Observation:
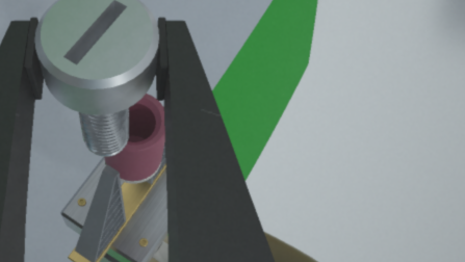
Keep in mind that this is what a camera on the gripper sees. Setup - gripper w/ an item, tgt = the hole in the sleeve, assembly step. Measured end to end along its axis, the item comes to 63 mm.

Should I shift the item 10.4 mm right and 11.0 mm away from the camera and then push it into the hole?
Yes. It's already straight, so go ahead.
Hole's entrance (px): (134, 120)
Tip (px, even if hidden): (105, 136)
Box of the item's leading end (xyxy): [85, 118, 126, 155]
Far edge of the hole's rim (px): (133, 100)
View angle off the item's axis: 24°
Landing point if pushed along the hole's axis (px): (106, 147)
